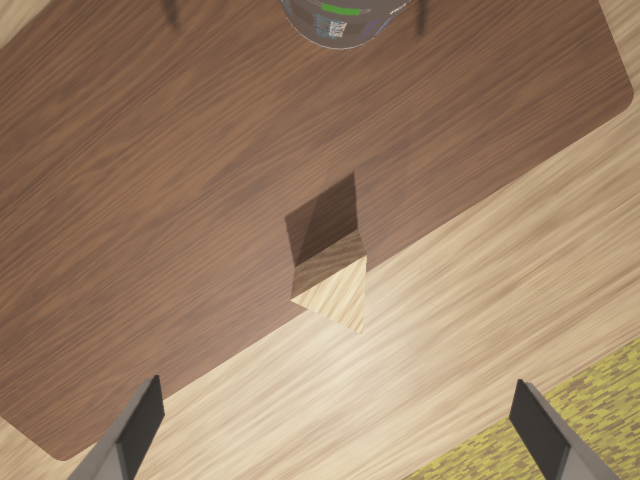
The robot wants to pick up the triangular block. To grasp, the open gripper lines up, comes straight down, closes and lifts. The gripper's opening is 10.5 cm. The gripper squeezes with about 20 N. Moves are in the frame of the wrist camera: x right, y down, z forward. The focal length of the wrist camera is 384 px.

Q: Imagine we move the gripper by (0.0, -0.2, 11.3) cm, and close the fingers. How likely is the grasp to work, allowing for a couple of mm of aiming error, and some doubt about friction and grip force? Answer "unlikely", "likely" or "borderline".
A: borderline

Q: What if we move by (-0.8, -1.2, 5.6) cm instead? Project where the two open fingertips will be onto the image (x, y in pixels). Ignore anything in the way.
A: (196, 317) and (431, 320)

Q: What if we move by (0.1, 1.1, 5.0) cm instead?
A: (212, 375) and (456, 377)

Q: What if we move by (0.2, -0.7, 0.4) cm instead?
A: (175, 367) and (513, 370)
